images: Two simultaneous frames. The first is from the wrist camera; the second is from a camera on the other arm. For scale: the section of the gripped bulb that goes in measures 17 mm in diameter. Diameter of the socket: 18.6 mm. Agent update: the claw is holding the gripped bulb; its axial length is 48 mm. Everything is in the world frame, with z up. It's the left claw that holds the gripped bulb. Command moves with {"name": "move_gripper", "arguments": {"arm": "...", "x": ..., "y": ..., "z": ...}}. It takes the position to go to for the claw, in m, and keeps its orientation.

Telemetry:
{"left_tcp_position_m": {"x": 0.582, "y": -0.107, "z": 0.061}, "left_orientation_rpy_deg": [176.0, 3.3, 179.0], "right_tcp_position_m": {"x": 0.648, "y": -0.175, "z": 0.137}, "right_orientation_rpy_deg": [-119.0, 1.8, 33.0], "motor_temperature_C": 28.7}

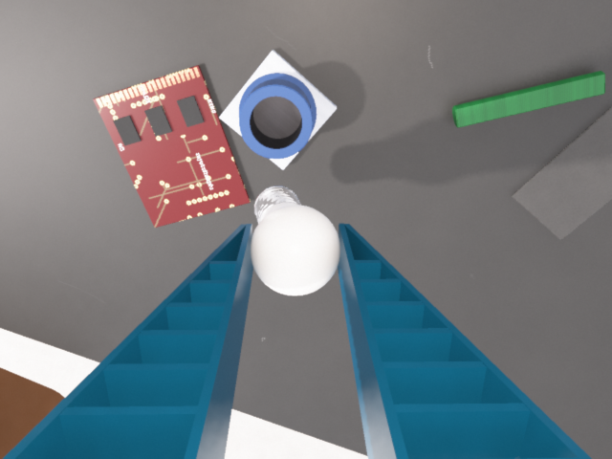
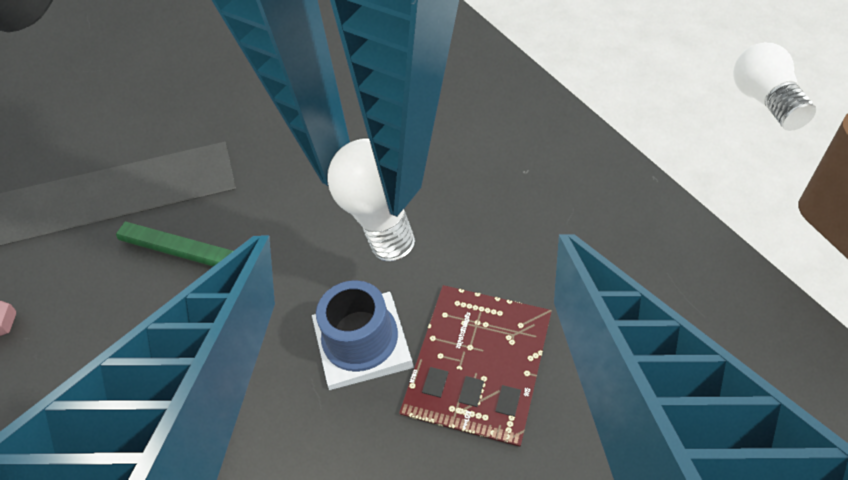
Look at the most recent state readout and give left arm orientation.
[176.0, 3.3, 179.0]
